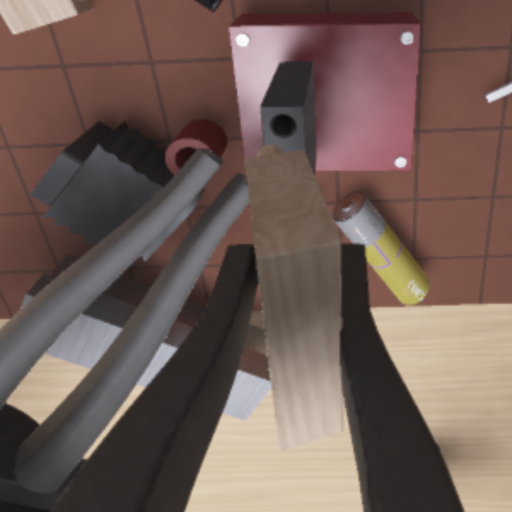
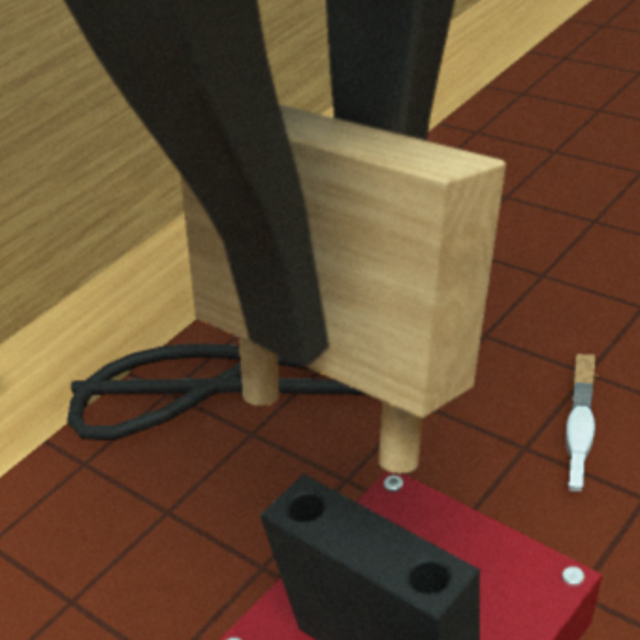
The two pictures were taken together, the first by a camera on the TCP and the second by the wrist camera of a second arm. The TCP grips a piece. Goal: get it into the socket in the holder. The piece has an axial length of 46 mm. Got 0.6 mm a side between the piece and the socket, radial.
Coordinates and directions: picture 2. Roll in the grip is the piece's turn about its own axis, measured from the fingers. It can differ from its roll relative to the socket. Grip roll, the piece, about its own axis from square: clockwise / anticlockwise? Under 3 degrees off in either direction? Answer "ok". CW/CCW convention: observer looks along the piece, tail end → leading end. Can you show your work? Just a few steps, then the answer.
Across its leading end, its midline runs from [249, 393] to [413, 472]
Square in the fingers, that would run from [249, 393] to [413, 472]
So it's rolled about 0°
So: ok

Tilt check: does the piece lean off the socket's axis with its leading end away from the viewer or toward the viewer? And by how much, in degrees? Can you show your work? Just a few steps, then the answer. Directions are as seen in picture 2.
If it were straight, the piece would be seen about 47° from end-on
It's seen about 59° from end-on
Its tail end leans 59 - 47 = 12° away from the viewer, so its leading end points toward the viewer
So: 12 degrees toward

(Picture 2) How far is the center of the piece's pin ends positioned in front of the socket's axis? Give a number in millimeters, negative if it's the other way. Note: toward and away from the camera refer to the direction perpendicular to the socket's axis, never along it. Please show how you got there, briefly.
Picture 2: leading end at [326, 430], socket at [364, 539]
Picture 1: leading end at [274, 205], socket at [286, 168]
Let g be the gap along the axis, d the offset away from picture 2's camera, and s the offset to the right in picture 2
s ≈ -3.1 mm
In picture 2 it looks 19.9 mm out along the axis: 0.63 g + 0.77 d + 0.01 s = 19.9
In picture 1 it looks 10.5 mm out along the axis: 0.55 g - 0.74 d + 0.39 s = 10.5
Solving: g = 26.7 mm, d = 4.0 mm
So: -4.0

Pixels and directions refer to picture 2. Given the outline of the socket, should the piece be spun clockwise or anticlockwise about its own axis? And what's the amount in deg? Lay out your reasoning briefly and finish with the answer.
Across its leading end, its midline runs from [249, 393] to [413, 472]
Matched to the socket, that would run from [249, 393] to [413, 472]
So it's rolled about 0°
So: 0 degrees

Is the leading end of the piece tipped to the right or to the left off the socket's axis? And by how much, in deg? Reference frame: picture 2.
11 degrees left

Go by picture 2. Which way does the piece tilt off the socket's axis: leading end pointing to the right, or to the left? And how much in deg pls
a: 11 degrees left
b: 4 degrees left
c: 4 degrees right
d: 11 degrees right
a

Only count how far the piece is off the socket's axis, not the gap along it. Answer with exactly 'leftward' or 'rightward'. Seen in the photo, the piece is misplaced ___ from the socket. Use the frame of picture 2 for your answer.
leftward

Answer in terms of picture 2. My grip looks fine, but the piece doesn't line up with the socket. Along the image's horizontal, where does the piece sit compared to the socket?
To the left of it.
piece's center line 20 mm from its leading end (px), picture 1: [285, 256]
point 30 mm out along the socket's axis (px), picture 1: [273, 228]
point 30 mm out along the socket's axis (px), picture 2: [344, 428]
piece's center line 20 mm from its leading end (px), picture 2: [327, 318]
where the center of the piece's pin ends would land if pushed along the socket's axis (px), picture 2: [346, 528]
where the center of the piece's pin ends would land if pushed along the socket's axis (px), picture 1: [286, 155]
